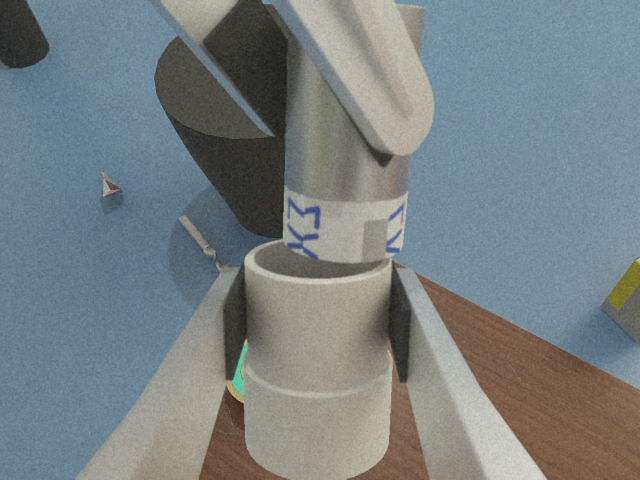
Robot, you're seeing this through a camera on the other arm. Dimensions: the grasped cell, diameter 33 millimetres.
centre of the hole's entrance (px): [318, 256]
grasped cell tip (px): [342, 241]
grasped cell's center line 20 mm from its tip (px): [346, 170]
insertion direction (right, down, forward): [0.00, 0.96, 0.29]
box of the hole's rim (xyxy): [253, 238, 382, 278]
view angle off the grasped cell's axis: 70 deg
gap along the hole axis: 4.0 mm
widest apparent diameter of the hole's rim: 129 px
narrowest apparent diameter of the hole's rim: 40 px
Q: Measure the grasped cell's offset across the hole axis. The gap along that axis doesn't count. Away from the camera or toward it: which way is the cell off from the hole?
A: away
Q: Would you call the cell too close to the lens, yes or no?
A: No
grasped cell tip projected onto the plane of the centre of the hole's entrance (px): [342, 255]
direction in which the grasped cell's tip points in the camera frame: [-0.04, 0.94, 0.34]
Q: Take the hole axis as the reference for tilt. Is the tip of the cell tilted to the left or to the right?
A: The tip is tilted to the left.
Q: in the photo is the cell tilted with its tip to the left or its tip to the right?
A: left
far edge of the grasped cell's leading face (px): [341, 223]
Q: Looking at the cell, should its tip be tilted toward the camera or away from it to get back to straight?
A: toward
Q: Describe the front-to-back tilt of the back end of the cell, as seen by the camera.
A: Leaning toward the camera
